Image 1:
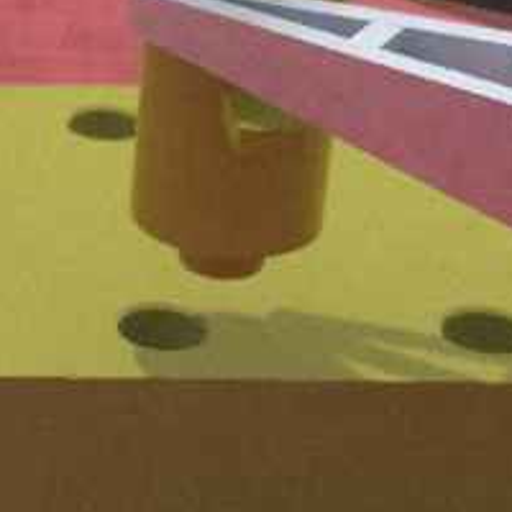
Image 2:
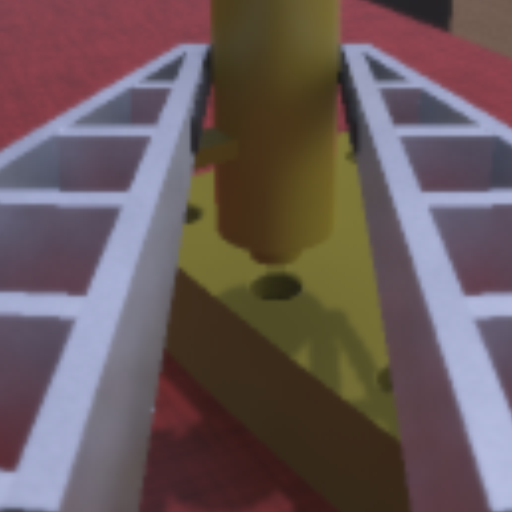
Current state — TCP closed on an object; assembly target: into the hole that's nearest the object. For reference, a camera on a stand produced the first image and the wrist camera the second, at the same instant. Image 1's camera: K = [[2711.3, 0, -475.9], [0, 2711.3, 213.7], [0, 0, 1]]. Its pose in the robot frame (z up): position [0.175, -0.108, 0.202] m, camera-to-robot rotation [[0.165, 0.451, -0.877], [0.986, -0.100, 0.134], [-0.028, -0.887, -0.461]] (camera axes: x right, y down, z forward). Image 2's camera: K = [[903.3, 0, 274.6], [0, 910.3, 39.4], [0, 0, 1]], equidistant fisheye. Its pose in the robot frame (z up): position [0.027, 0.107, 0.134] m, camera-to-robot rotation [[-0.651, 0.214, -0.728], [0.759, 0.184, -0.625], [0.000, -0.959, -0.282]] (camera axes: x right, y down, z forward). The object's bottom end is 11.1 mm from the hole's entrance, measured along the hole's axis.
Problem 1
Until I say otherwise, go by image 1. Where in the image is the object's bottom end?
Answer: [220, 260]

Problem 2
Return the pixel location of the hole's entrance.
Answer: [161, 326]

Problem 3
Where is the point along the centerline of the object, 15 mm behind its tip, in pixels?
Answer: [233, 143]

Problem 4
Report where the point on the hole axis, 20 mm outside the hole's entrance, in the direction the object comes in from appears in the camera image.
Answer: [175, 175]

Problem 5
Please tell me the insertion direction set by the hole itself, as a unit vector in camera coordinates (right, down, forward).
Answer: [0.03, 0.89, 0.46]

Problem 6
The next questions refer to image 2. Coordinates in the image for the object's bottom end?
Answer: [275, 253]

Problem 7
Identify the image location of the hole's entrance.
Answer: [275, 285]

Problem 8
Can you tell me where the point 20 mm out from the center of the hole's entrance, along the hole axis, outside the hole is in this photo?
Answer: [275, 193]

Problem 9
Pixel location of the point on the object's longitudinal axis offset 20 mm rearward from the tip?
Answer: [275, 153]

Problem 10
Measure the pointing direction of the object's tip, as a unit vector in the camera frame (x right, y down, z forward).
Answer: [0.00, 0.96, 0.28]

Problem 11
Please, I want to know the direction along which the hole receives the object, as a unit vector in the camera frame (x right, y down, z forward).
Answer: [0.00, 0.96, 0.28]

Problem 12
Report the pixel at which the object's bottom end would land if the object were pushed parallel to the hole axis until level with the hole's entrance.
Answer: [275, 303]

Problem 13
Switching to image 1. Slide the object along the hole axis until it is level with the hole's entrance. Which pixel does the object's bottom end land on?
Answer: [212, 343]

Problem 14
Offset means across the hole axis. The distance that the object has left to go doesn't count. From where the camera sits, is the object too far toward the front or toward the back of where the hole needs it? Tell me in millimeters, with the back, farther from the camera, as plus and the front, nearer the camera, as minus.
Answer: -3 mm

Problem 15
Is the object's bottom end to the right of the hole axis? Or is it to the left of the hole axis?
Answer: right

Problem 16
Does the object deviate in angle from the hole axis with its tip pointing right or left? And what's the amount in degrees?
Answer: 0 degrees
